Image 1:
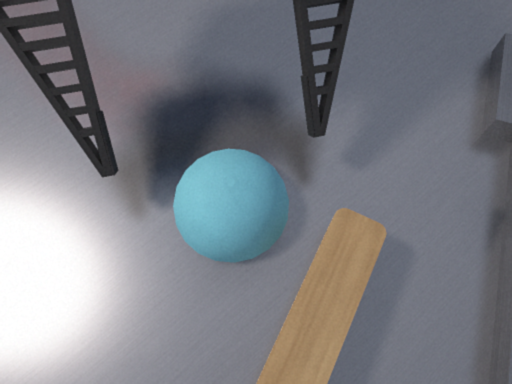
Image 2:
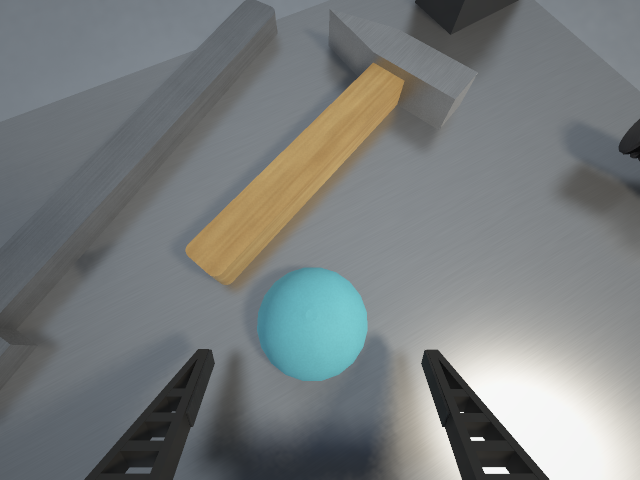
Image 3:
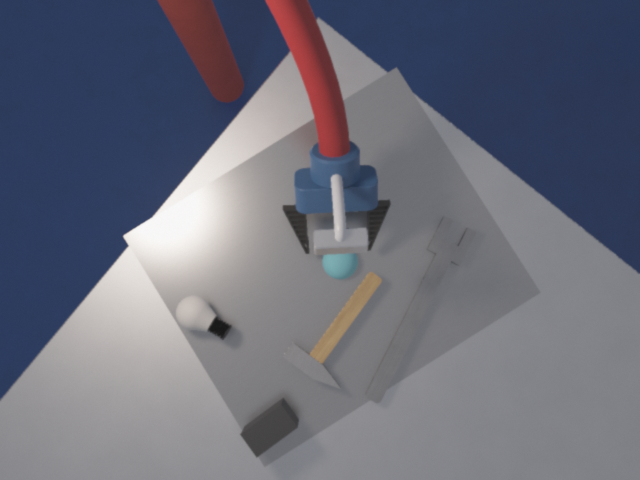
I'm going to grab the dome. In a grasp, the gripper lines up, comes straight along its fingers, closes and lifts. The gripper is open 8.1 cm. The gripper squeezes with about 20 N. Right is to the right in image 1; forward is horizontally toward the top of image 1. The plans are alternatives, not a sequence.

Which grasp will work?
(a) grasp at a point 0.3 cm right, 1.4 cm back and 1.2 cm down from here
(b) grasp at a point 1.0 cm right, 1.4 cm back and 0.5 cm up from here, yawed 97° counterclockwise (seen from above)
(a)
